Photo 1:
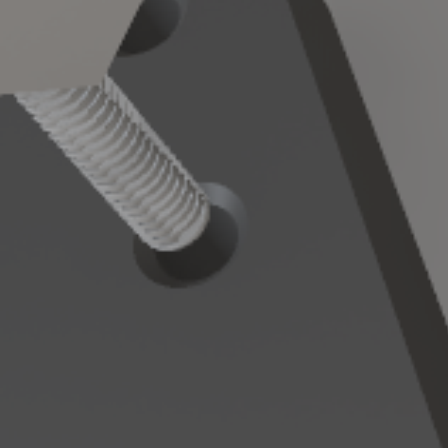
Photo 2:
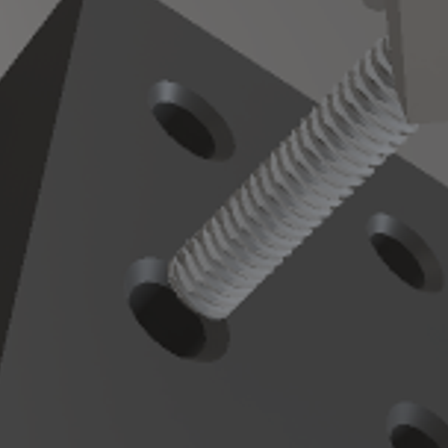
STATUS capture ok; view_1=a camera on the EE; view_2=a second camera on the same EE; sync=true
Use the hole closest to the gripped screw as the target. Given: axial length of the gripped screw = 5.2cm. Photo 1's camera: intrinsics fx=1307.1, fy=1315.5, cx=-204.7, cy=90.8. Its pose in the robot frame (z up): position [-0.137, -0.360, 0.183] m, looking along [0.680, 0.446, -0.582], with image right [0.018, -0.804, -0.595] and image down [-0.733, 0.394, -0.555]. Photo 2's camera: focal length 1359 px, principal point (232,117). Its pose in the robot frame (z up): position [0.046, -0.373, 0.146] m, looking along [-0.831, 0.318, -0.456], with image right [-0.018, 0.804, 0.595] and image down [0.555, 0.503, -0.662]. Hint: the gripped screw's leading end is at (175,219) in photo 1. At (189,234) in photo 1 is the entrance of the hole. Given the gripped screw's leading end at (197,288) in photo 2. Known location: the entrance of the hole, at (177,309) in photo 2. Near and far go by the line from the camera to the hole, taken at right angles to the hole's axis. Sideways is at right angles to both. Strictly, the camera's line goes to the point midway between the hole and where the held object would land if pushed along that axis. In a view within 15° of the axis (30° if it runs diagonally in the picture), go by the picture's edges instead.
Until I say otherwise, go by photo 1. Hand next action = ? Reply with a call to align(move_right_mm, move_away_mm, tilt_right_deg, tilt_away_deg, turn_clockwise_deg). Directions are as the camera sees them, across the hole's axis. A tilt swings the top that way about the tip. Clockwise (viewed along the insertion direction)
align(0.1, 0.1, 0, 0, 0)
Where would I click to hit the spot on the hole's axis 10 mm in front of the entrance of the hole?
(147,184)
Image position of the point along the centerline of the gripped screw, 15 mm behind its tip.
(108,141)
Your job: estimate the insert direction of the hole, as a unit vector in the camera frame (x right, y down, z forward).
[0.59, 0.56, 0.58]
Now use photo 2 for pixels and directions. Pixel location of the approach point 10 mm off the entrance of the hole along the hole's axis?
(238,245)
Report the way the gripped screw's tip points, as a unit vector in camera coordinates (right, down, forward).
[-0.60, 0.66, 0.46]
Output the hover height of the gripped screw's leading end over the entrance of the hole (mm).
3
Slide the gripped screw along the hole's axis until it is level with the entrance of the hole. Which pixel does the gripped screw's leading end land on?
(178,309)
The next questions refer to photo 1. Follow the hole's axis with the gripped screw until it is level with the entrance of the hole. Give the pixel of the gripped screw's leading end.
(188,235)
